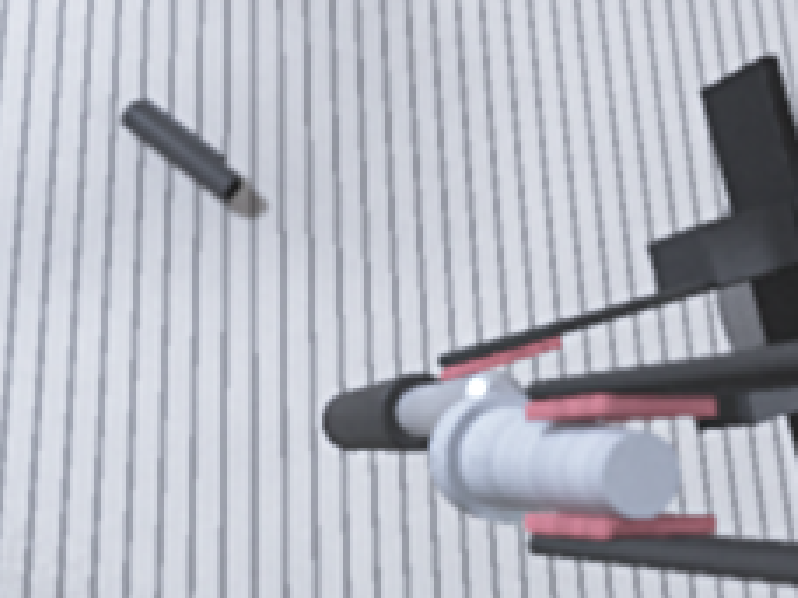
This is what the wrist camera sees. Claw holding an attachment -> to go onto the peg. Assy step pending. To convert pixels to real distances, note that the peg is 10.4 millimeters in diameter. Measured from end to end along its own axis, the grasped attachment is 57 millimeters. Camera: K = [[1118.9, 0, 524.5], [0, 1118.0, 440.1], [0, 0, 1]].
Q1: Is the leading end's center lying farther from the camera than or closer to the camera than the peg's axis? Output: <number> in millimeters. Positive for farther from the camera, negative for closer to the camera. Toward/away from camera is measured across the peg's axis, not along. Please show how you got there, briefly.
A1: Leading end at (489, 456), peg at (500, 401)
Gap along the axis ≈ 0.8 mm
Pushed straight on, it lands at (488, 456)
Its miss has a component of 15.4 px closer to the camera
Scale that way ≈ 5.91 px/mm
Offset = 15.4 / 5.91 = 2.6 mm
Final answer: -2.6
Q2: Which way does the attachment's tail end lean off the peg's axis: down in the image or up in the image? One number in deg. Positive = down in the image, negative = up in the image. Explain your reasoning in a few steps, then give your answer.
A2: Leading end at (489, 456)
50 mm back along its center line: (615, 471)
If it were straight, that would be at (608, 459)
The difference has a component of 12.5 px down in the image
At about 8.4 px/mm, that's 12.5 / 8.4 = 1.5 mm
Its tail end leans asin(1.5 / 50) = 2° that way, so its leading end points up in the image
Final answer: +2
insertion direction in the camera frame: [-0.31, 0.01, 0.95]
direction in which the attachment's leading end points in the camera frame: [-0.33, -0.02, 0.94]
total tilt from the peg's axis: 2°
